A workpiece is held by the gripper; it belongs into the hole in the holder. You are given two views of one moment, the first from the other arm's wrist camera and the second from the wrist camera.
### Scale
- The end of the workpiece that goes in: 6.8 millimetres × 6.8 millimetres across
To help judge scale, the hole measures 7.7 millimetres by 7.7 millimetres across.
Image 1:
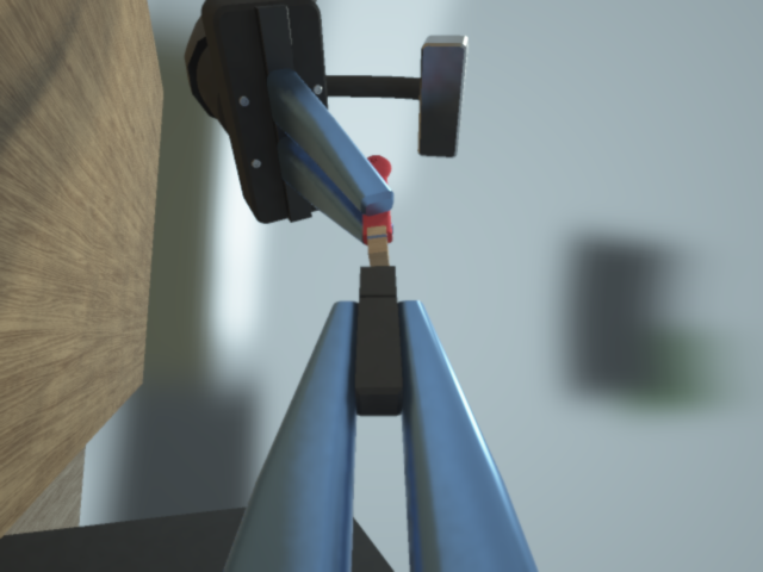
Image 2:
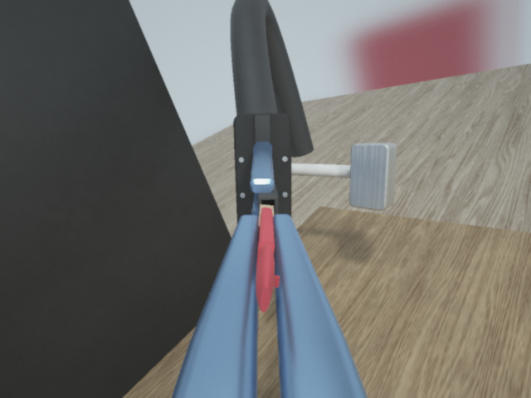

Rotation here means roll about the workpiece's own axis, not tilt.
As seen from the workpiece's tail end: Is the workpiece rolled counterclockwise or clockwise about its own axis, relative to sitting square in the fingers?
clockwise
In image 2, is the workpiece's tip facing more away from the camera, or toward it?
away
